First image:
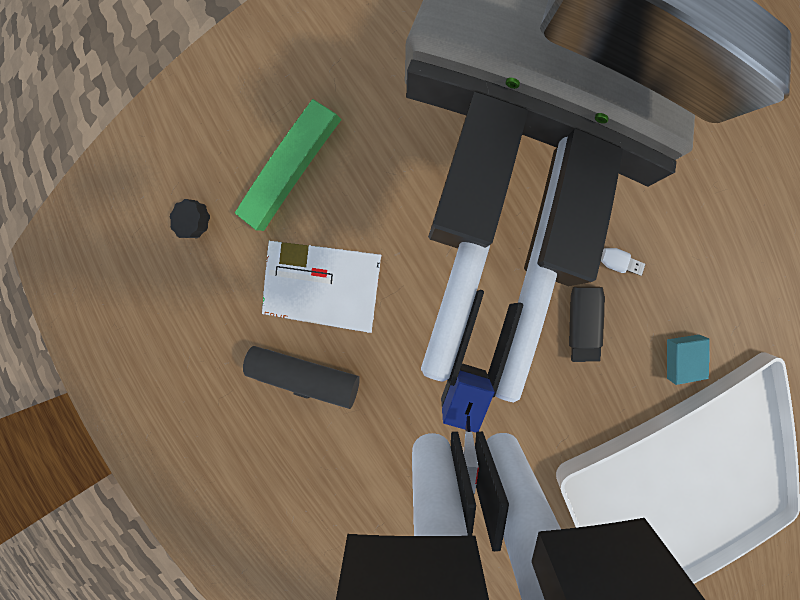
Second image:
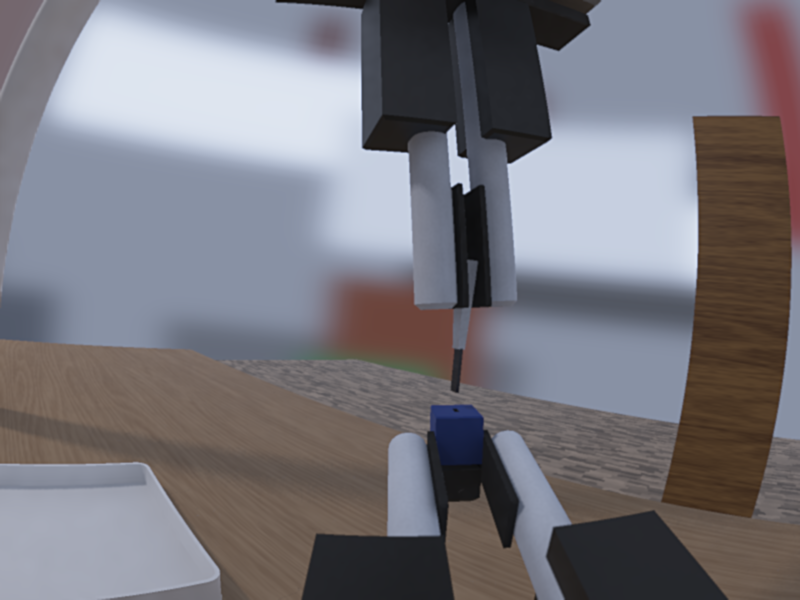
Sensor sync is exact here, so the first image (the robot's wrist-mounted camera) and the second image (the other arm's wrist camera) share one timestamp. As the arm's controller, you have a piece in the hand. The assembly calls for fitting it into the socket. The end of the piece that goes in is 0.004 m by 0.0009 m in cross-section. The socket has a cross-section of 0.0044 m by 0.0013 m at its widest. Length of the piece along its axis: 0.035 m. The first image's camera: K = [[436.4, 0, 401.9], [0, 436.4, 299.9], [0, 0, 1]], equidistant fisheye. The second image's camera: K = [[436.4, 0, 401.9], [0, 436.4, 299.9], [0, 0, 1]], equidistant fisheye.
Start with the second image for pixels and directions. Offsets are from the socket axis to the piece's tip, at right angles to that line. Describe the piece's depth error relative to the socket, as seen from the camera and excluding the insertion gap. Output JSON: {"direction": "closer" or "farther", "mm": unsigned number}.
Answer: {"direction": "farther", "mm": 2.4}
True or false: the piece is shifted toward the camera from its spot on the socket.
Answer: False
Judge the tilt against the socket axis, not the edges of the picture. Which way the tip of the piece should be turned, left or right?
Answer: It should be turned to the right.
